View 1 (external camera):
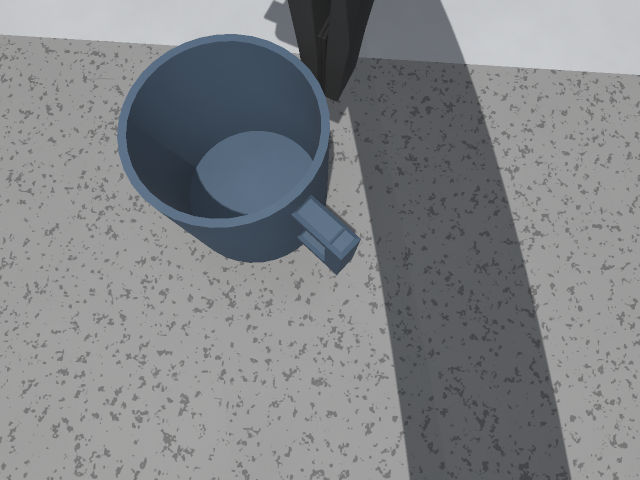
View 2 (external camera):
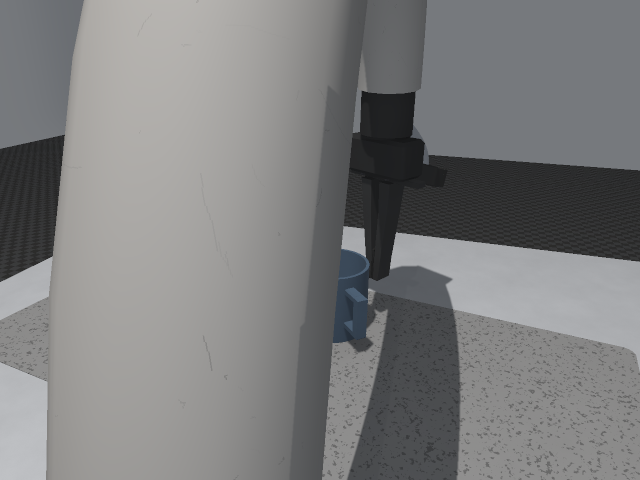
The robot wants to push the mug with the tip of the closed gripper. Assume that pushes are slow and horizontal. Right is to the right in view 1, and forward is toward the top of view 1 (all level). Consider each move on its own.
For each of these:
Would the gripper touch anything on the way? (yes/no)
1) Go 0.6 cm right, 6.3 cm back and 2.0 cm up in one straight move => yes
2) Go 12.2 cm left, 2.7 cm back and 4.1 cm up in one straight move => yes
